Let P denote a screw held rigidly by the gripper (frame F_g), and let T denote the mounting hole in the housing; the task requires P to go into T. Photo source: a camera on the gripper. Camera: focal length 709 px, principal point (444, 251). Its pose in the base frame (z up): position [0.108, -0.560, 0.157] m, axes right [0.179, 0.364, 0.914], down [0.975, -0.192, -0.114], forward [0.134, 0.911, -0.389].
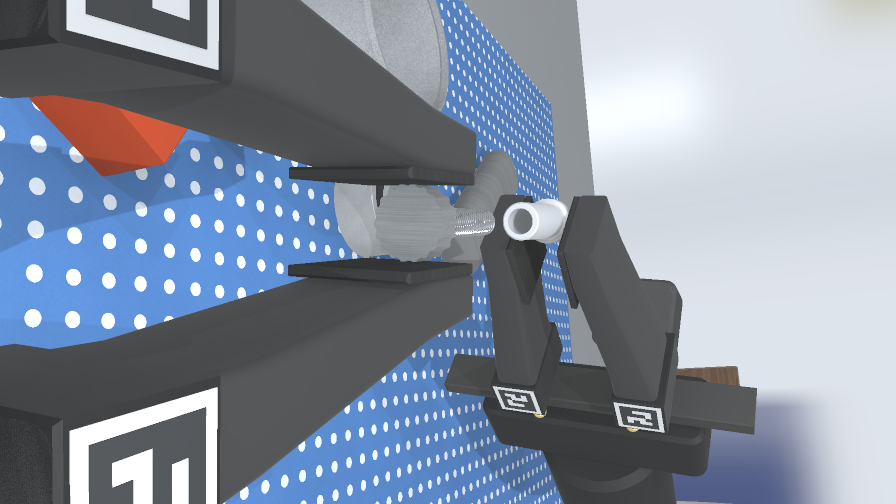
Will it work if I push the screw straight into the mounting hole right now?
Yes. It's lined up and straight, so push it straight in.
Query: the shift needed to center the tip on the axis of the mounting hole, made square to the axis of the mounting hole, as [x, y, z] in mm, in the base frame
[-0.1, 0.0, 0.1]
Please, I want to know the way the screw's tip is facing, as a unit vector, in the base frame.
[0.16, 0.99, 0.05]
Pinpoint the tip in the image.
(483, 222)
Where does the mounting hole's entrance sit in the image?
(520, 221)
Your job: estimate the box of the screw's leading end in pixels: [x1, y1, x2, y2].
[472, 209, 495, 235]
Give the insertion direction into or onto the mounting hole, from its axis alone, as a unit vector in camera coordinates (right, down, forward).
[0.43, -0.04, 0.90]
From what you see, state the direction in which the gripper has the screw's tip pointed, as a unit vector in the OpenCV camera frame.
[0.43, -0.04, 0.90]
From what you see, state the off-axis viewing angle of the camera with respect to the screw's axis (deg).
22°
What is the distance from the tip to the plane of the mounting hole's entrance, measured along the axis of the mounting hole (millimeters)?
24.6 mm
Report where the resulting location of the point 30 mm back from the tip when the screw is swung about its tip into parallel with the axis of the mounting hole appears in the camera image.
(423, 222)
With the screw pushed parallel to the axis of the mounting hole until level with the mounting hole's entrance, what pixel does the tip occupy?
(519, 221)
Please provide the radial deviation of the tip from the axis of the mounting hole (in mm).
0.2 mm
